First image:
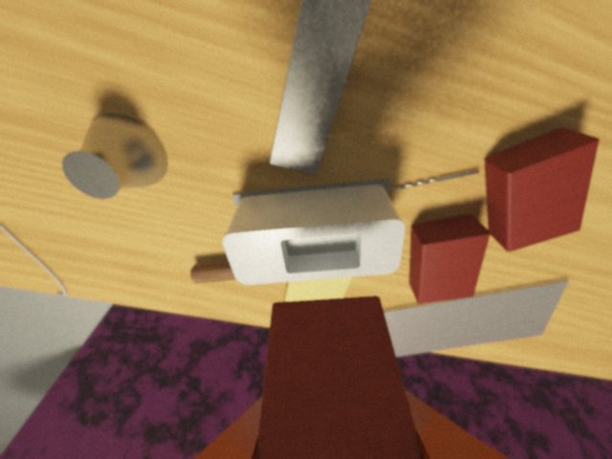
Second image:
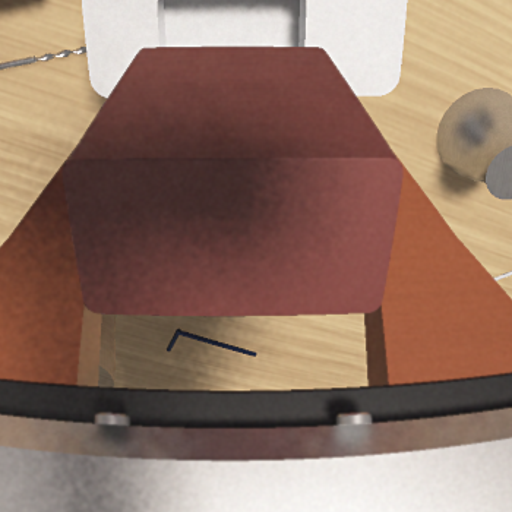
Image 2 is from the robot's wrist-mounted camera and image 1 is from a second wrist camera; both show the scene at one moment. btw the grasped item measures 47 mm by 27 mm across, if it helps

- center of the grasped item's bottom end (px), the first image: [326, 316]
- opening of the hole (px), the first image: [321, 254]
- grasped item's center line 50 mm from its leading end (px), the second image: [232, 189]
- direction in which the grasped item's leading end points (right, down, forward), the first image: [-0.02, -0.66, 0.75]
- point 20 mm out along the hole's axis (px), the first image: [323, 278]

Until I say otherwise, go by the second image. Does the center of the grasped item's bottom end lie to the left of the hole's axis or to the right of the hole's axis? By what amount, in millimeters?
right, 0.1 mm
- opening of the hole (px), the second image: [232, 35]
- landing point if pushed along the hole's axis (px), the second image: [232, 44]
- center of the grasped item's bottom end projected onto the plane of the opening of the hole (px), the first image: [321, 250]
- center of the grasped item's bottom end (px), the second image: [232, 98]

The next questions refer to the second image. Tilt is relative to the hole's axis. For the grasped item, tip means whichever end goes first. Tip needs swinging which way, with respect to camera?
Toward the camera.

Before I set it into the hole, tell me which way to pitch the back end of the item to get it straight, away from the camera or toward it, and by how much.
Away from the camera by 4.1°

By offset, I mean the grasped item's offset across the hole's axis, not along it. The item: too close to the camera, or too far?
Too far
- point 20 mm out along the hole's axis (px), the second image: [232, 53]
